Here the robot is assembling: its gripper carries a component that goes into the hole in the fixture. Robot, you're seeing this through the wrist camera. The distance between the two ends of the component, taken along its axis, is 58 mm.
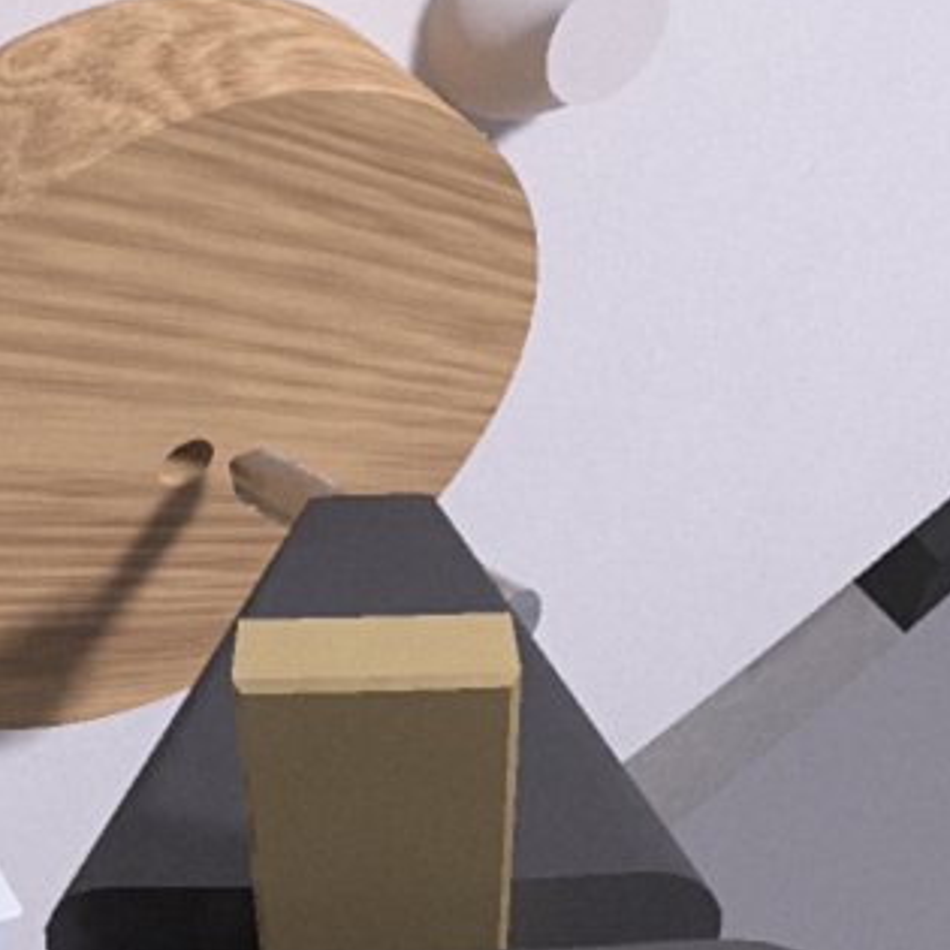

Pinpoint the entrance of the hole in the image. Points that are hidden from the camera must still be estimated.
[186, 463]

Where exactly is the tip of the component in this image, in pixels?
[237, 464]

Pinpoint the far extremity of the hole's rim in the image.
[197, 477]

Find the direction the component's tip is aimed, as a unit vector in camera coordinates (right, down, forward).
[-0.65, -0.32, 0.69]

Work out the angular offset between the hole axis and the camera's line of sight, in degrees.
55

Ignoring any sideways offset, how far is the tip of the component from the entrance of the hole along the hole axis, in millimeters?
4.6 mm

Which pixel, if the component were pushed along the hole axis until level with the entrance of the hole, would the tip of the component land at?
[221, 444]

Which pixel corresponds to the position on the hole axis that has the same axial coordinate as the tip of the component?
[201, 483]

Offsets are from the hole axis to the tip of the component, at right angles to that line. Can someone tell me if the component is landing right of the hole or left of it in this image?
It's landing right of it.

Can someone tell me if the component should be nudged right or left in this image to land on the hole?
It should be nudged left.

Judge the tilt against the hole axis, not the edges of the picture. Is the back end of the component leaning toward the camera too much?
Yes
